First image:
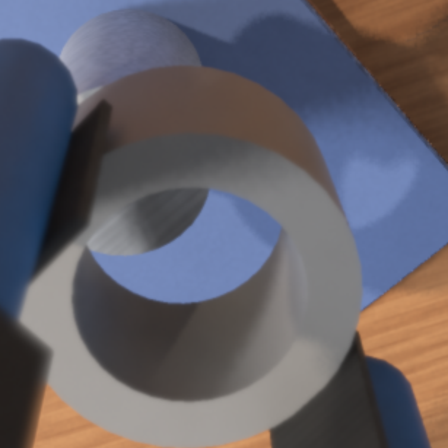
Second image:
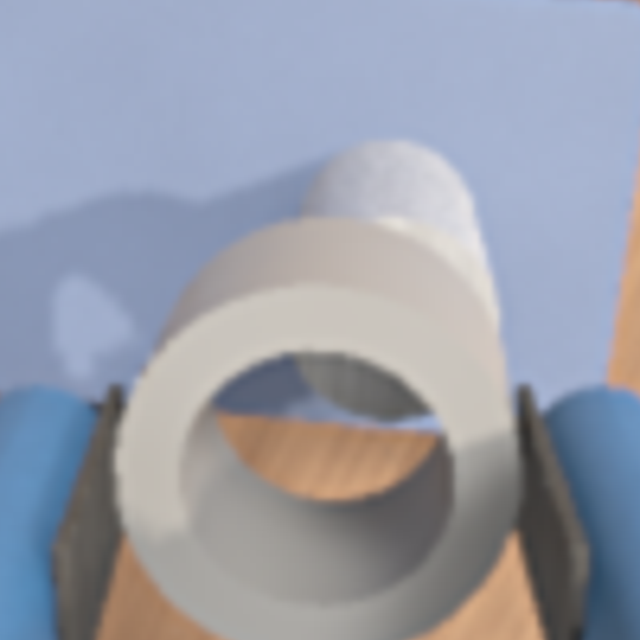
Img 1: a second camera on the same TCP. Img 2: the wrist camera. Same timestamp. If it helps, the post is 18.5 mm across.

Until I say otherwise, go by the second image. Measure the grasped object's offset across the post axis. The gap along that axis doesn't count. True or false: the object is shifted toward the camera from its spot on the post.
False

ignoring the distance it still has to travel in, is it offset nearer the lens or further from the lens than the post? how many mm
further from the lens, 3 mm

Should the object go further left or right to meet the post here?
right

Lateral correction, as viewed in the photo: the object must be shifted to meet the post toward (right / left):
Right

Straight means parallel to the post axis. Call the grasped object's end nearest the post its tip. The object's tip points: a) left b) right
b

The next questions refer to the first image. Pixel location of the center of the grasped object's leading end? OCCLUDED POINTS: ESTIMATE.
[182, 210]

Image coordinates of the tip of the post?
[121, 172]

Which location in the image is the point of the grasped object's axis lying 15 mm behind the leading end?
[187, 271]

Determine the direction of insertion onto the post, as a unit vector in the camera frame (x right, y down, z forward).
[-0.02, -0.38, 0.93]

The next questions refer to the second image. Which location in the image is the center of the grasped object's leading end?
[330, 388]

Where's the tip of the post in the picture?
[392, 322]

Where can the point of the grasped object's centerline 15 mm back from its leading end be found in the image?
[320, 454]

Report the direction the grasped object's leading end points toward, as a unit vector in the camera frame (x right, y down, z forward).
[0.05, -0.36, 0.93]

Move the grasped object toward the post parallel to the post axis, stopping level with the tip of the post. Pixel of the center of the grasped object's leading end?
[331, 358]

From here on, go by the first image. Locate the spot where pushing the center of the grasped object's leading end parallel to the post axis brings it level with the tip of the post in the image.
[181, 183]

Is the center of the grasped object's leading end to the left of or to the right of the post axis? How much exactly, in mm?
Right, 6 mm

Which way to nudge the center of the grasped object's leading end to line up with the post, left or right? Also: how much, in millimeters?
Left, 6 mm
